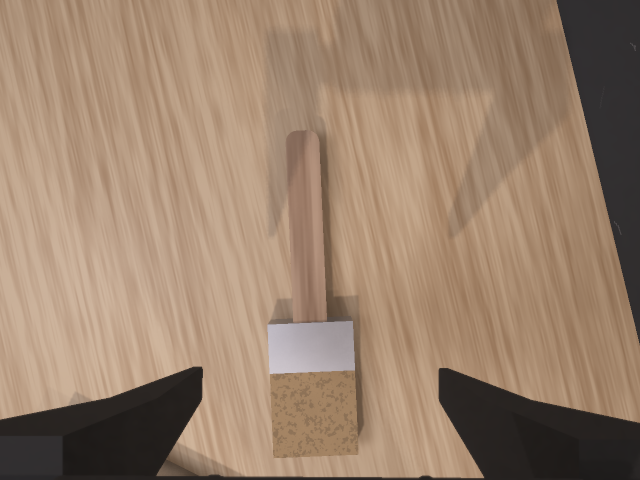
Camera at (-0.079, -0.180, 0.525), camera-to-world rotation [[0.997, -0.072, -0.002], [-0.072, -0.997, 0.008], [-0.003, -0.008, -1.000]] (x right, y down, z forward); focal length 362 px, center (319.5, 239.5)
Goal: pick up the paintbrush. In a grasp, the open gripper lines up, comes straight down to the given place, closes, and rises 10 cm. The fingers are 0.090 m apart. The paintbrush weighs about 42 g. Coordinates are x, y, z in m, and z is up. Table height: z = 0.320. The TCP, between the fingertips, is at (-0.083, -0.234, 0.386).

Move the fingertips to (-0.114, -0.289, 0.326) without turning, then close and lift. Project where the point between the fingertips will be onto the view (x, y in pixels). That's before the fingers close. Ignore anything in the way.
(271, 444)

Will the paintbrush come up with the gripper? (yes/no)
no
